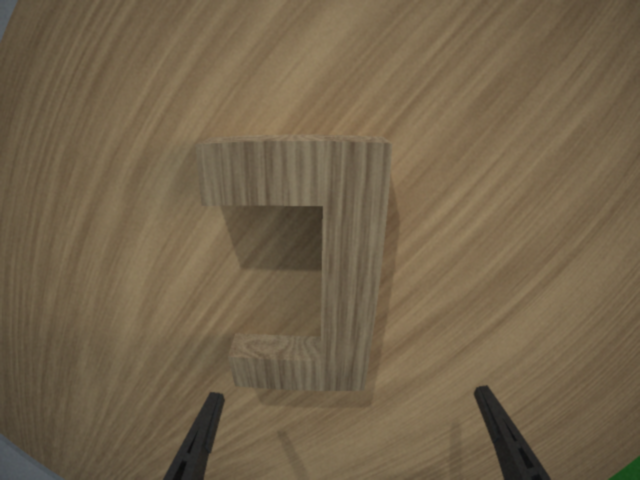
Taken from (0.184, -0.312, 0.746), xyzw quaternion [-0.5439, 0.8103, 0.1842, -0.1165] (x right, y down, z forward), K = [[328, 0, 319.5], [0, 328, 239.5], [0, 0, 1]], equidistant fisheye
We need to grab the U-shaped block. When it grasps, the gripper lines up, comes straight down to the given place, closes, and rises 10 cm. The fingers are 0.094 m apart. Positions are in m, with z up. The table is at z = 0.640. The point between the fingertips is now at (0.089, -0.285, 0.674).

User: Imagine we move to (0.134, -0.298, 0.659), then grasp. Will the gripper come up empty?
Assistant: Yes

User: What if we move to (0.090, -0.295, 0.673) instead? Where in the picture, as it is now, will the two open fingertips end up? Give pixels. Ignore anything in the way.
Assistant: (247, 390) and (498, 378)

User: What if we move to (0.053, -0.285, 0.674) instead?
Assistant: (270, 444) and (478, 432)

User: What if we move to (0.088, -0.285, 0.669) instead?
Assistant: (229, 390) and (471, 384)

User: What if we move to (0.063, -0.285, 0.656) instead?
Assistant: (264, 400) and (466, 392)

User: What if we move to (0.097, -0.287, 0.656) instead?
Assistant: (228, 350) and (463, 346)

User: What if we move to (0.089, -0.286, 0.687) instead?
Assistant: (218, 425) and (488, 416)
